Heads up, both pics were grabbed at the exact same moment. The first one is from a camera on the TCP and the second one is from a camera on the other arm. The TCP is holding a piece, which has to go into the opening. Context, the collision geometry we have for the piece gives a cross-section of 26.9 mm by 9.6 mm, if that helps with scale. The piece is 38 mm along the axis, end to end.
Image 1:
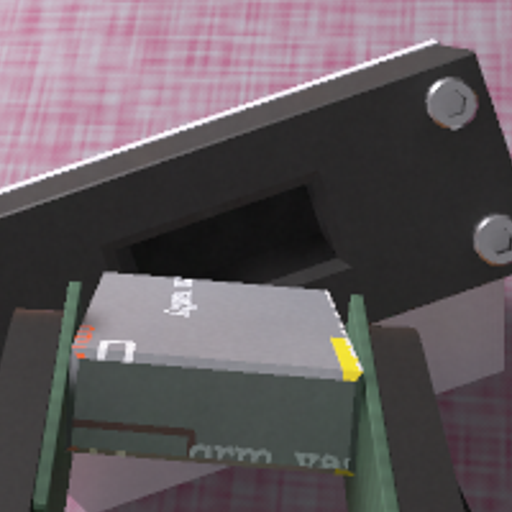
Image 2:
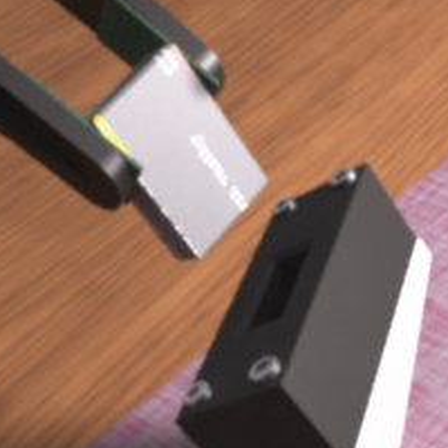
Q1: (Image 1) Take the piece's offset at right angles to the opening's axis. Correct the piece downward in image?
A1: No
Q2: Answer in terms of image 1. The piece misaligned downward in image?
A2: Yes
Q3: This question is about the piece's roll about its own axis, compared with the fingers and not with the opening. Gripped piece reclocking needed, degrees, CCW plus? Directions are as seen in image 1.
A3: +2°
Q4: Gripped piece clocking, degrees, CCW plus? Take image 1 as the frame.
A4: -2°
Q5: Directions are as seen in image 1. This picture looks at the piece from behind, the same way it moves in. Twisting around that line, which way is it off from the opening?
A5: Clockwise.
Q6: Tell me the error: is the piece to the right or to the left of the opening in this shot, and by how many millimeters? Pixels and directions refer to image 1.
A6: To the left, 2 millimeters
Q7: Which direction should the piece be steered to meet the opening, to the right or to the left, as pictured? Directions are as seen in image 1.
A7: It should be steered to the right.
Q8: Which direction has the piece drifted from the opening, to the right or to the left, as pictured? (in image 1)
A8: It has drifted to the left.
